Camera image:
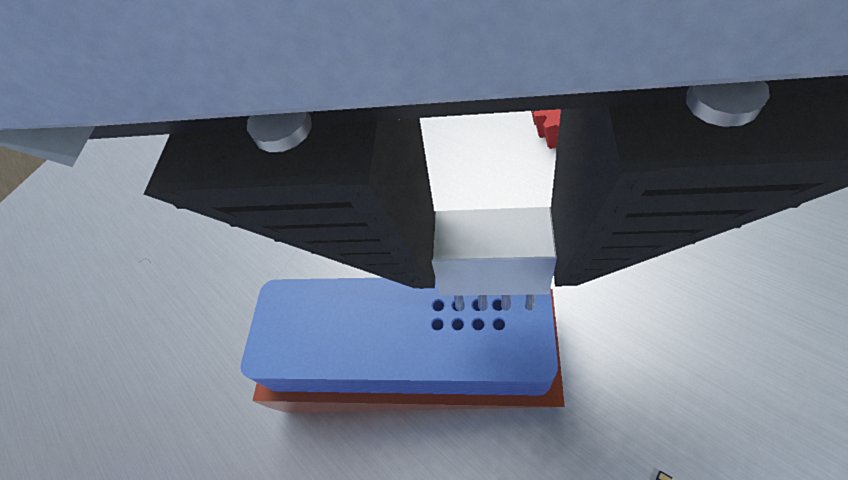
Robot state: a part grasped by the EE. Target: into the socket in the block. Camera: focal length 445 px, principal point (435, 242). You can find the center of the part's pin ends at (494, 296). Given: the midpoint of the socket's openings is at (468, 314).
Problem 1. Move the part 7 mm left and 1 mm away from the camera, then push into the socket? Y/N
No. Swing the part's rear end 3° towards the camera, pivoting on its leading end. Then make that move, and push it straight in.
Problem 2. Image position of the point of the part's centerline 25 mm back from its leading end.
(492, 233)
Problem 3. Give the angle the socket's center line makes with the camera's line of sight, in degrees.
21°
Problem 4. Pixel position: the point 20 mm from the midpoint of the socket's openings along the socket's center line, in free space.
(462, 280)
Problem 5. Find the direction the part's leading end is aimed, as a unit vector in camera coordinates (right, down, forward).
[0.12, 0.55, 0.83]
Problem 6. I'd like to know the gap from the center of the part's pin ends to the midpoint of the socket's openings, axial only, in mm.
12 mm
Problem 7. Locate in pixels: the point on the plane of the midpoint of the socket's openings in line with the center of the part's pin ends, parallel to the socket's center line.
(494, 315)
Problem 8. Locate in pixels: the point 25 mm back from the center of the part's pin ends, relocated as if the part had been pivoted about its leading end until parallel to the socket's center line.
(492, 239)
